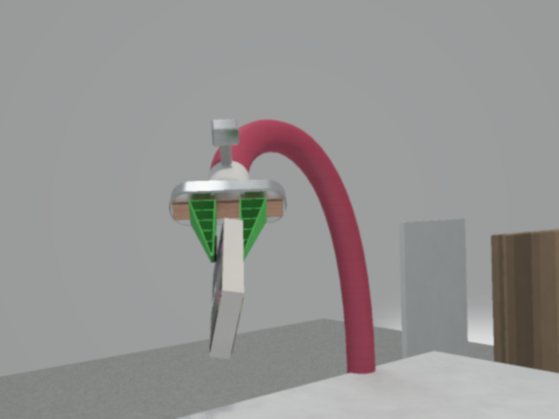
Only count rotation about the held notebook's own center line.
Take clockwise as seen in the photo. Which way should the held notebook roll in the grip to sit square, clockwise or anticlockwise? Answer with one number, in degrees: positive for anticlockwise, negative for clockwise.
12
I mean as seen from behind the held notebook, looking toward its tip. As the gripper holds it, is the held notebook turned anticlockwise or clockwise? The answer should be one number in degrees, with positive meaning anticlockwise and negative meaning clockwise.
12
